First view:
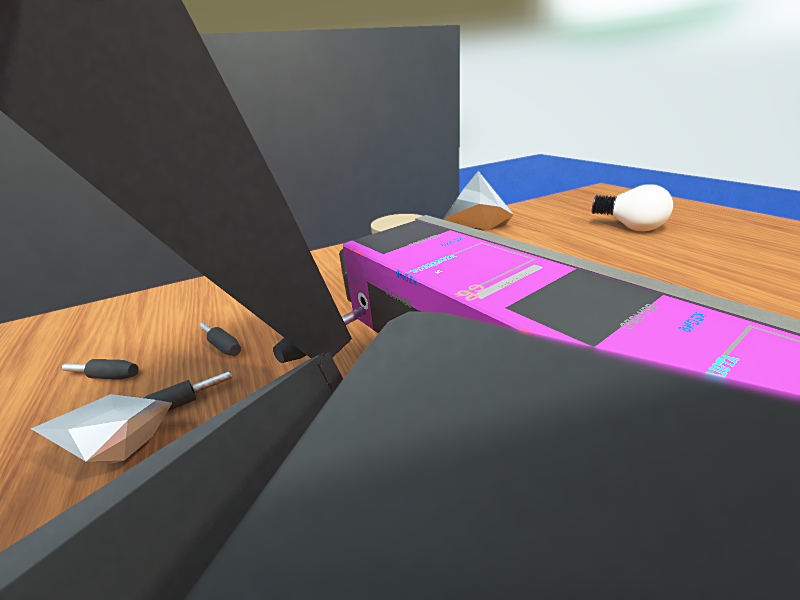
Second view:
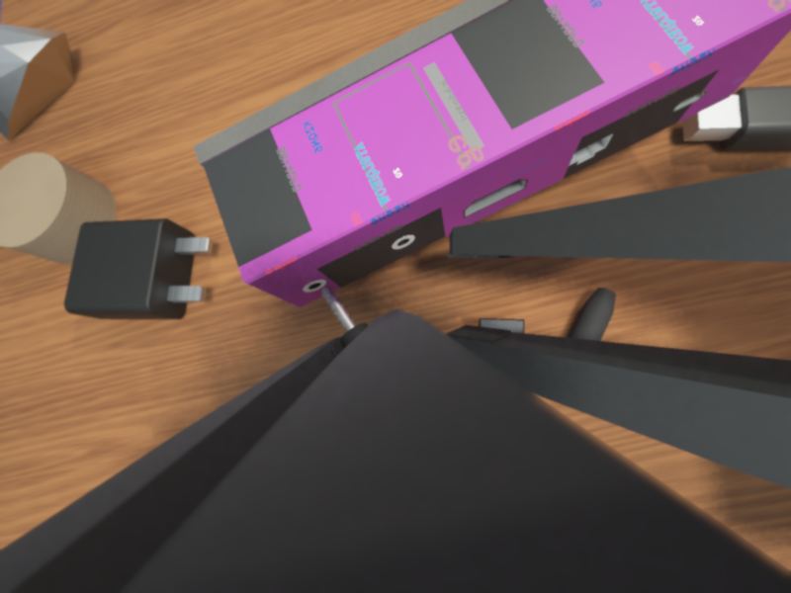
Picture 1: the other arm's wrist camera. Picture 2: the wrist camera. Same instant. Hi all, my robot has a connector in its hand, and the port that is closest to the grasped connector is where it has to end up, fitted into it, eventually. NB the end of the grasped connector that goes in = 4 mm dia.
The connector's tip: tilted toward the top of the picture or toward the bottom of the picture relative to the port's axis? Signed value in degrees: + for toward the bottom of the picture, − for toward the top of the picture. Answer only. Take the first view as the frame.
-3

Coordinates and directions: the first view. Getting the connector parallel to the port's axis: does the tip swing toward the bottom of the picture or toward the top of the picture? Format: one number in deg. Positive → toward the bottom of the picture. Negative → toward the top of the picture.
3

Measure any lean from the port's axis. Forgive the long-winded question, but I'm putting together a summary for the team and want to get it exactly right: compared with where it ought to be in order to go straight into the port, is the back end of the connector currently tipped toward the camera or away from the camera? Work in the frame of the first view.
Toward

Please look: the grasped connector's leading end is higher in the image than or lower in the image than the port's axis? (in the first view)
lower
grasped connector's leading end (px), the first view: (363, 310)
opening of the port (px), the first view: (363, 301)
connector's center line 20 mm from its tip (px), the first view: (327, 329)
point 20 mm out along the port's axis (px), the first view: (321, 318)
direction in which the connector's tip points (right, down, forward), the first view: [0.66, -0.36, 0.65]
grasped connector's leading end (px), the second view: (325, 289)
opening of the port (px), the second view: (314, 285)
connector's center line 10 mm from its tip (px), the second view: (340, 313)
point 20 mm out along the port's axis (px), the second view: (337, 342)
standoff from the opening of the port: 1.5 mm
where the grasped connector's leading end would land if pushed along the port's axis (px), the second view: (323, 285)
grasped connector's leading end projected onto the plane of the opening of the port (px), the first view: (366, 309)
